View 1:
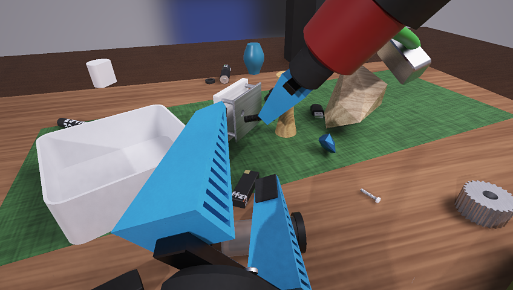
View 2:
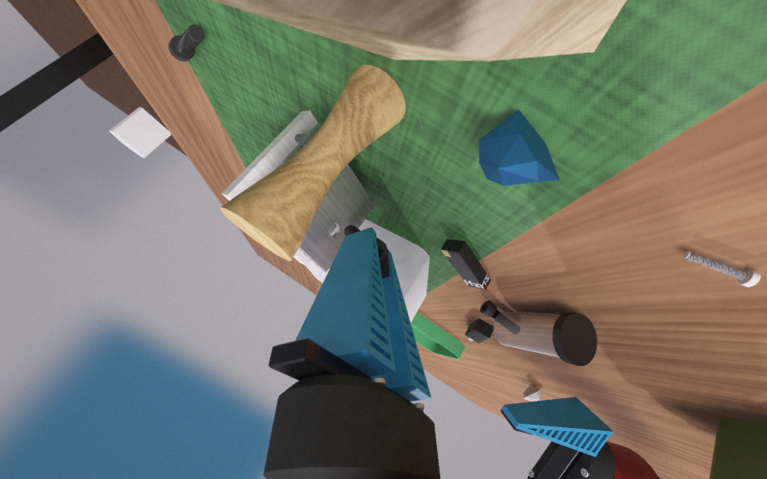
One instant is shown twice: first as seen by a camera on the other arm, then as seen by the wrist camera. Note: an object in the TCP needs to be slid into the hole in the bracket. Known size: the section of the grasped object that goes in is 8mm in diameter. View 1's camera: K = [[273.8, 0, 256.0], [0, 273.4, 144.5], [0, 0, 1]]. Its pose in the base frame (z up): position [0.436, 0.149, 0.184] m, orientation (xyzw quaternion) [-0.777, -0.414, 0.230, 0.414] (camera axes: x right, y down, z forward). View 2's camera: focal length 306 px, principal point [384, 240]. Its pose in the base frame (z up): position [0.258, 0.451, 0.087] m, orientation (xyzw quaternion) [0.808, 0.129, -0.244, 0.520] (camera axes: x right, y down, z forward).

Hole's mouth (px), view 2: [334, 229]
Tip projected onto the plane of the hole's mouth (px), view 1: [240, 118]
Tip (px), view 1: [245, 119]
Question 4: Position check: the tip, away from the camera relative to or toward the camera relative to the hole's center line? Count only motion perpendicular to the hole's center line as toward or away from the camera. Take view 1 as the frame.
Toward
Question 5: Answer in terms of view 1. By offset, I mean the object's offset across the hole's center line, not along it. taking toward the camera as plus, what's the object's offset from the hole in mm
+1.9 mm
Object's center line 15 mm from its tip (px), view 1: [256, 117]
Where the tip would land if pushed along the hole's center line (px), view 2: [342, 229]
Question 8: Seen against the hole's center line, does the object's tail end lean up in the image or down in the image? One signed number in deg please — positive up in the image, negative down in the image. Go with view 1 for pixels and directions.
20
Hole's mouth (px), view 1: [242, 113]
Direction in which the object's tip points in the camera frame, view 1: [-0.91, 0.09, 0.41]
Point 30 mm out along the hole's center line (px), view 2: [370, 240]
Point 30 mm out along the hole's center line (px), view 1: [264, 118]
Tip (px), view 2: [350, 231]
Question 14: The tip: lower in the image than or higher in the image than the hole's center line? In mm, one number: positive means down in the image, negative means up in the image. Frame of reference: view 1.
6.3
